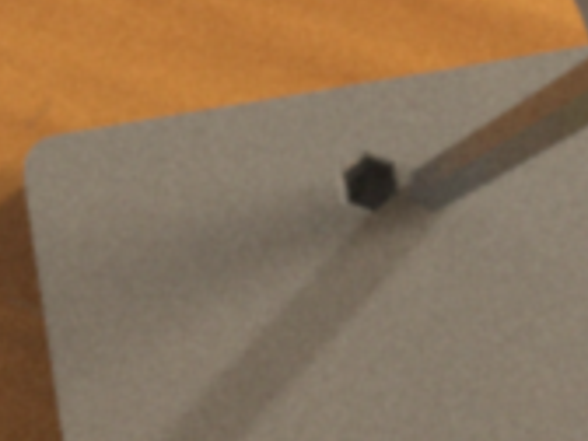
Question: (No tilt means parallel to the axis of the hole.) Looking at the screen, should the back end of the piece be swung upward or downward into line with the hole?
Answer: downward

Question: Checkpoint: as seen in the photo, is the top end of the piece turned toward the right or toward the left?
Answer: right

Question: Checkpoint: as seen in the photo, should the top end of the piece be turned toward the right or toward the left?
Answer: left

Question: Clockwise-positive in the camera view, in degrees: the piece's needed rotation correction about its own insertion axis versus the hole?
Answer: -12°

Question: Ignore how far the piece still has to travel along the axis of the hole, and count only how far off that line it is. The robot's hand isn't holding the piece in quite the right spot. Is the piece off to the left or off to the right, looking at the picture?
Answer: It's off to the right.

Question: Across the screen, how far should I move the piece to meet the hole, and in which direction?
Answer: 5.6 mm to the left
